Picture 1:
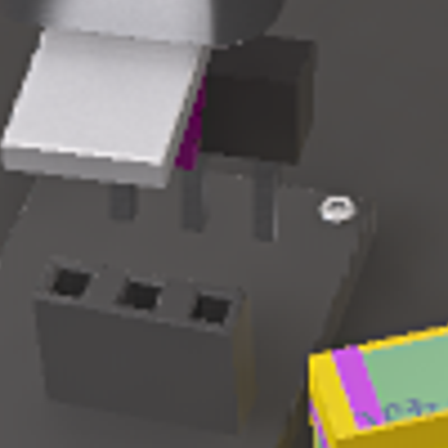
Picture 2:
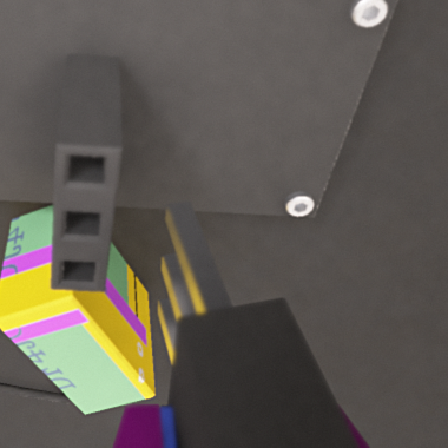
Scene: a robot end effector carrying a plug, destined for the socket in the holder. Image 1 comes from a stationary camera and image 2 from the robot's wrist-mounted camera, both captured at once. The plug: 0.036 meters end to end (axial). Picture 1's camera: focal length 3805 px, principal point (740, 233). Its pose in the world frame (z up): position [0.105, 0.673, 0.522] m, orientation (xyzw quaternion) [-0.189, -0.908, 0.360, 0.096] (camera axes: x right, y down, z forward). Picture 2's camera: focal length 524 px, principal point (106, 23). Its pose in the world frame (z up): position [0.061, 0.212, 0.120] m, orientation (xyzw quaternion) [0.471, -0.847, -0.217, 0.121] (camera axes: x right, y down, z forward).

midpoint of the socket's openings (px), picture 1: (140, 293)
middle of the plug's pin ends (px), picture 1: (194, 225)
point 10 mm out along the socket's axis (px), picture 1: (136, 251)
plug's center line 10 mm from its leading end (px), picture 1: (194, 176)
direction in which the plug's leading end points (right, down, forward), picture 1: [-0.08, 0.81, 0.59]
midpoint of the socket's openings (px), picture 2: (82, 227)
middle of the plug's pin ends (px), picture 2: (172, 260)
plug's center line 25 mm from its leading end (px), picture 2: (230, 437)
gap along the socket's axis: 2.0 mm
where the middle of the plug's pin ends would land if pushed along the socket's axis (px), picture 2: (171, 250)
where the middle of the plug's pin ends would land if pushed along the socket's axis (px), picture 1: (195, 233)
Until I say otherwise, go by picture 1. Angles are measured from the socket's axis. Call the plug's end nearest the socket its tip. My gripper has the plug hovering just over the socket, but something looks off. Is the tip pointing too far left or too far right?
Too far left.
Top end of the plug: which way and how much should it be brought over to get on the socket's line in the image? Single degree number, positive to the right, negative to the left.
-4.2°
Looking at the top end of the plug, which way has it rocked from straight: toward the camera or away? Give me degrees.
Away from the camera, 9.5°
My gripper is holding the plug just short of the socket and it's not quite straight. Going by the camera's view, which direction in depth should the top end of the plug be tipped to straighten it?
Toward the camera
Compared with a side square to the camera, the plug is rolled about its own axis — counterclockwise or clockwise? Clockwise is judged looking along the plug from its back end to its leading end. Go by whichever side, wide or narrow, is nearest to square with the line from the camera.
clockwise
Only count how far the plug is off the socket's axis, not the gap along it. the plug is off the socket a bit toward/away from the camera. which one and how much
away, 12.4 mm
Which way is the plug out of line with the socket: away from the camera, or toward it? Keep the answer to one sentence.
It is out of line away from the camera.
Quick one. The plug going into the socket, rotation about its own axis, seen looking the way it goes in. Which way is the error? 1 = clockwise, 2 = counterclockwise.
2
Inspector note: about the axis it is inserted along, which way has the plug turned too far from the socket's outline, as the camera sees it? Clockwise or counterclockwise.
counterclockwise
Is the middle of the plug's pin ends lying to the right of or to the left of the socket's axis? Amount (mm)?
right, 9.9 mm
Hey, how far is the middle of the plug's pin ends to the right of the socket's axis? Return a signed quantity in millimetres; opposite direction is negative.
9.9
